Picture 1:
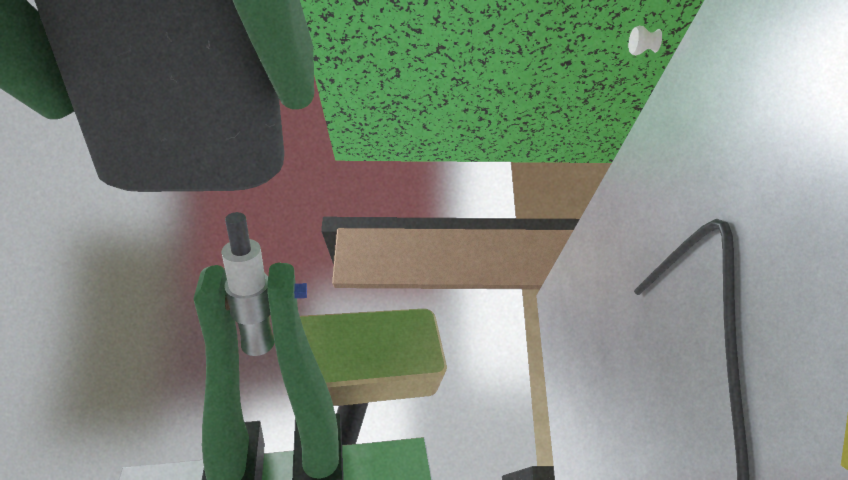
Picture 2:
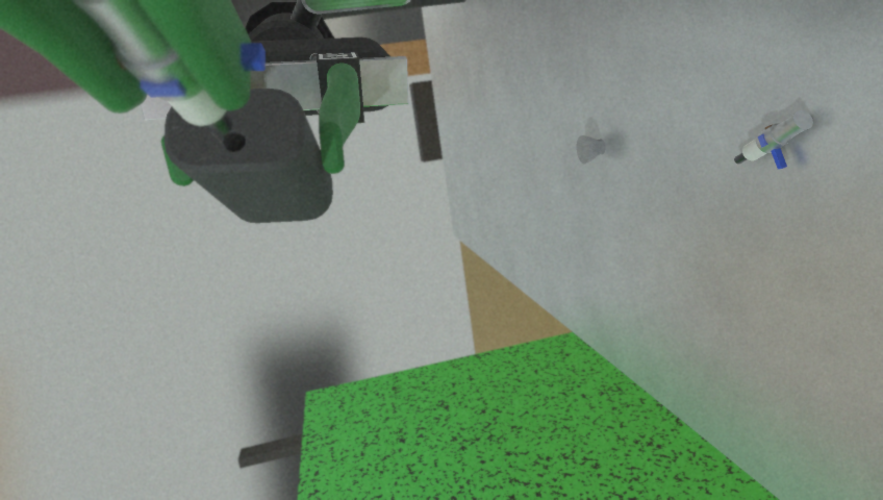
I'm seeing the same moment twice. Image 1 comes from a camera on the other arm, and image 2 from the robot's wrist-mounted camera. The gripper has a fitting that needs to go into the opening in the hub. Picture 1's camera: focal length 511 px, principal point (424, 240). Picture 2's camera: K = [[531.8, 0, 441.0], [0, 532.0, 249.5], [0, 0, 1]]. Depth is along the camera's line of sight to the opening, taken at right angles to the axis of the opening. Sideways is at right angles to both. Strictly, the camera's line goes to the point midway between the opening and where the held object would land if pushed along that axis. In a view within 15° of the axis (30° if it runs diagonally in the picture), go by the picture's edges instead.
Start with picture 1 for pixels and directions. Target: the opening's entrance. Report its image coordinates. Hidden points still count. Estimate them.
(201, 157)
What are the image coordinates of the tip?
(235, 217)
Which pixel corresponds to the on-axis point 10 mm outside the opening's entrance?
(210, 198)
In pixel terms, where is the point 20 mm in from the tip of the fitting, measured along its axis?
(246, 281)
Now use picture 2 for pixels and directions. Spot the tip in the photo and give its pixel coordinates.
(221, 125)
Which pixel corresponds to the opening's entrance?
(234, 141)
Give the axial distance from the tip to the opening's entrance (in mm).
18.4
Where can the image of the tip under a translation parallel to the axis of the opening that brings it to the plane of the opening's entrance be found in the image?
(248, 158)
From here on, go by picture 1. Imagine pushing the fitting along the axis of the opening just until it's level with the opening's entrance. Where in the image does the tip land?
(222, 146)
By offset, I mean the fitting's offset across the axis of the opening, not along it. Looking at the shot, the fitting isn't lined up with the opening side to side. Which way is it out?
Right
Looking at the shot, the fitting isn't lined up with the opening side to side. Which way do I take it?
Left
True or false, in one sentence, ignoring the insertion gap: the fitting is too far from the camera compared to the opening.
True, it is too far from the camera.
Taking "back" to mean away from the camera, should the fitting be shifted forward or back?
forward
